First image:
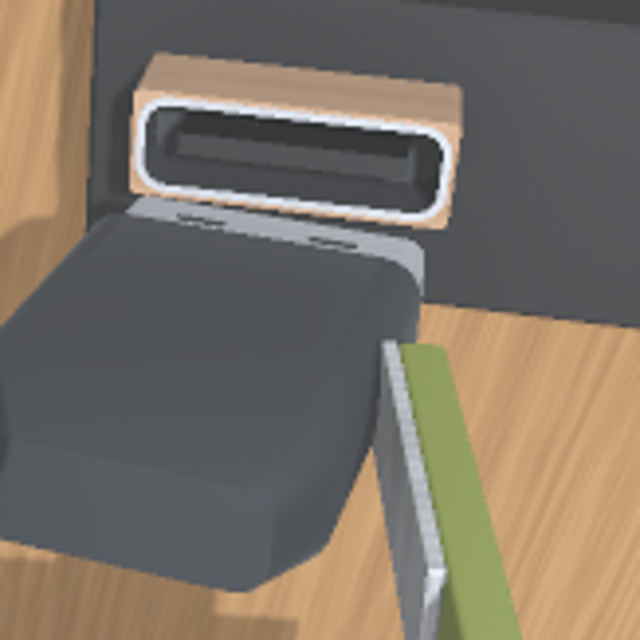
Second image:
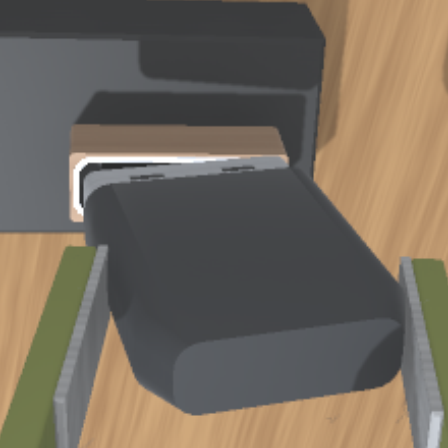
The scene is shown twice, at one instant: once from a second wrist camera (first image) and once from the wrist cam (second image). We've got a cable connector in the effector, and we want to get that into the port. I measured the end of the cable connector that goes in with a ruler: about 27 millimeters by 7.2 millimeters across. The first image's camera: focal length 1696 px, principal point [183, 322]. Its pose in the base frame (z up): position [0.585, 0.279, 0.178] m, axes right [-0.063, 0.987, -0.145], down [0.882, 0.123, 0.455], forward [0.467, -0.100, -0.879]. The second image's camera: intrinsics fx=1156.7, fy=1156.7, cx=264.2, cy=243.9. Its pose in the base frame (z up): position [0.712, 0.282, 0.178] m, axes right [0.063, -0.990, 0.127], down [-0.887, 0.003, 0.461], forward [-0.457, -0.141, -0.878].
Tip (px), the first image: [274, 253]
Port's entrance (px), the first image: [291, 159]
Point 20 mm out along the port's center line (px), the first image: [269, 249]
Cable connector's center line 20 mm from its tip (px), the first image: [206, 354]
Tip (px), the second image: [186, 187]
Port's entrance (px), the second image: [179, 188]
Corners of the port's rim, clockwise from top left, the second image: [78, 161], [279, 163], [275, 214], [79, 213]
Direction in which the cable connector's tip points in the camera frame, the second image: [-0.30, -0.45, 0.84]
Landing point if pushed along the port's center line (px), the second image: [181, 156]
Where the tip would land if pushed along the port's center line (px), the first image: [284, 207]

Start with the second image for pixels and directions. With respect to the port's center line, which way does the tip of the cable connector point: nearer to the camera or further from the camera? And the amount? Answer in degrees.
Nearer, 1°

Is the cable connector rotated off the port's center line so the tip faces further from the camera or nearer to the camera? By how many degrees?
Nearer, 1°

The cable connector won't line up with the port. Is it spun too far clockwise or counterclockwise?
It's spun 2° too far counterclockwise.

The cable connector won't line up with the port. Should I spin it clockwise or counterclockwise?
Spin it 2° clockwise.

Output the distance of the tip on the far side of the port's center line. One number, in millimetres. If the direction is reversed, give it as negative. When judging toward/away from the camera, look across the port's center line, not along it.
-4.8

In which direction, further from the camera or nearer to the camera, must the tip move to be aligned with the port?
Further
